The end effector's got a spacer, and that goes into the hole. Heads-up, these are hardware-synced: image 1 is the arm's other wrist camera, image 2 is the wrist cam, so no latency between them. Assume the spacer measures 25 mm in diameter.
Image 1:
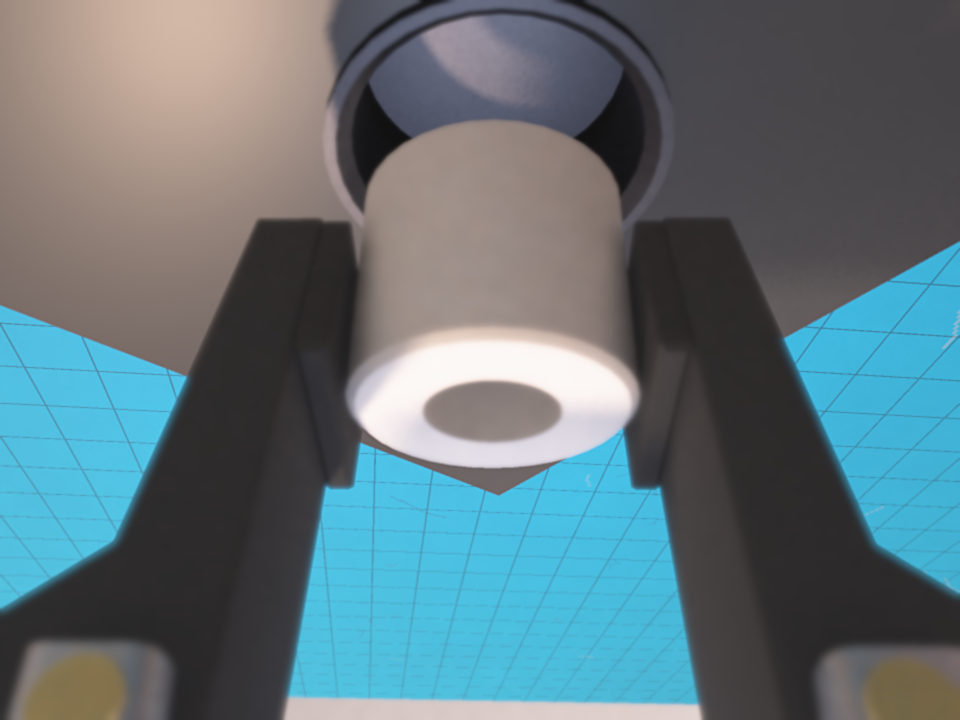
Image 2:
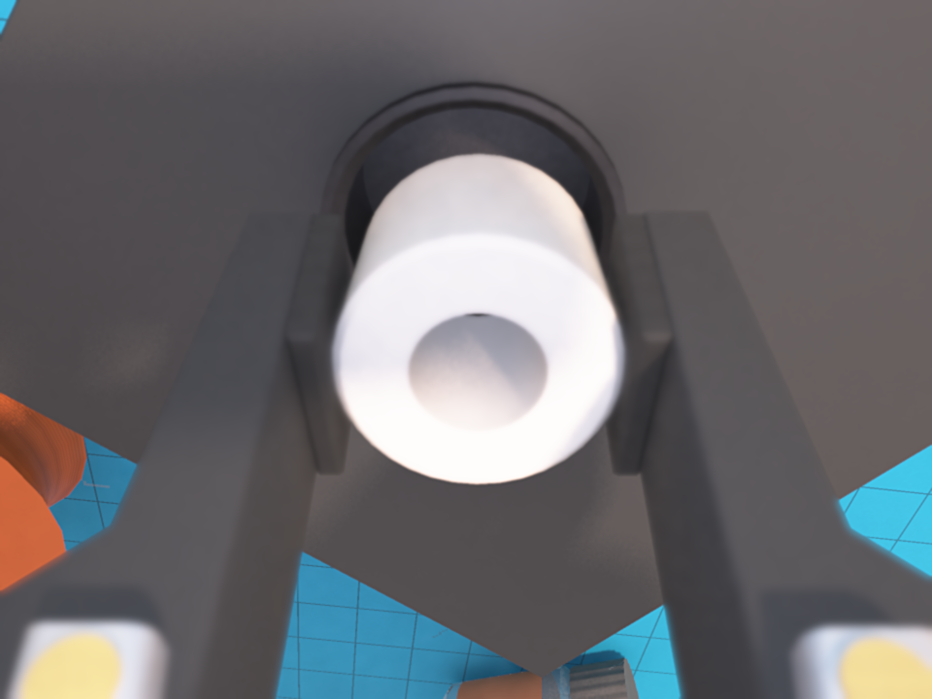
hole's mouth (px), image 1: [498, 159]
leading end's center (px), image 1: [492, 215]
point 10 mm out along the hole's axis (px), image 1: [501, 227]
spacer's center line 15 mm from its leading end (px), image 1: [492, 344]
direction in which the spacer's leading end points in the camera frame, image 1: [0.01, -0.86, 0.51]
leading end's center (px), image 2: [478, 267]
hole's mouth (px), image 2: [472, 241]
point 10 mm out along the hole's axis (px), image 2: [470, 286]
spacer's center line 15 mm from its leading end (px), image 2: [478, 335]
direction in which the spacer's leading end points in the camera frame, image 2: [0.01, -0.50, 0.86]
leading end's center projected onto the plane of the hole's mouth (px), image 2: [479, 235]
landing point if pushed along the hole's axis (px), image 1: [491, 165]
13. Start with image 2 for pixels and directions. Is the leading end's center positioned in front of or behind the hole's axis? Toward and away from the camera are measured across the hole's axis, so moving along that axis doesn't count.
in front
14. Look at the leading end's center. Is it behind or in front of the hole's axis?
in front
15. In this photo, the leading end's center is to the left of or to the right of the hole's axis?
right
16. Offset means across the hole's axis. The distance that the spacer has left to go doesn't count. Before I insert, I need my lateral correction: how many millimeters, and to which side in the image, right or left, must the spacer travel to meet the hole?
0.7 mm, left
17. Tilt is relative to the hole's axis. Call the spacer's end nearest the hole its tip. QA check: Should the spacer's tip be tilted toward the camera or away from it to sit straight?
The tip should be tilted 6° toward the camera.
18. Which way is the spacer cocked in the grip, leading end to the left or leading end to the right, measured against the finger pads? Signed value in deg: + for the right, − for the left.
0
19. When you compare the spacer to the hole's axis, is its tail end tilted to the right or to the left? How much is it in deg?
right, 1°
